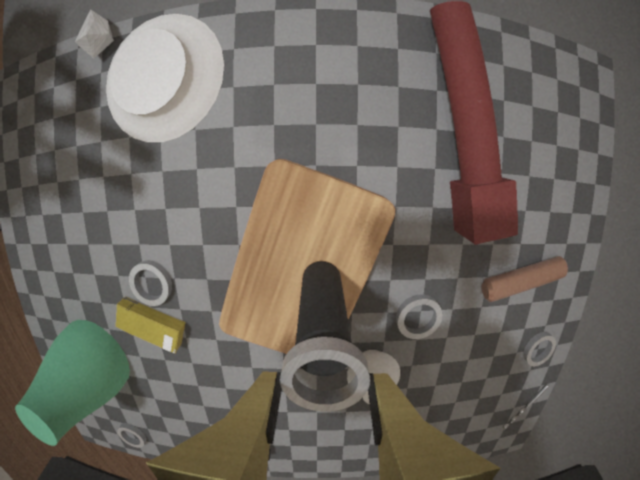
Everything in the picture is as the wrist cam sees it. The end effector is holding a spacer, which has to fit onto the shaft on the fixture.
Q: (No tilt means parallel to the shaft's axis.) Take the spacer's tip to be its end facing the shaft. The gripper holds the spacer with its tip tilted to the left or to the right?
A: The tip is tilted to the right.
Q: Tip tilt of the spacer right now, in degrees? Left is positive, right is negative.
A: -2°
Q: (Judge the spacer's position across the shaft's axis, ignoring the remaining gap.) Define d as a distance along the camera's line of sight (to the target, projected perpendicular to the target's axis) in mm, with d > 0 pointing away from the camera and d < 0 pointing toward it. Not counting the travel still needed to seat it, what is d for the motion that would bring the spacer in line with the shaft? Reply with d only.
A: -2.0
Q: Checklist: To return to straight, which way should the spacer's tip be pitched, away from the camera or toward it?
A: The tip should be pitched 3° away from the camera.
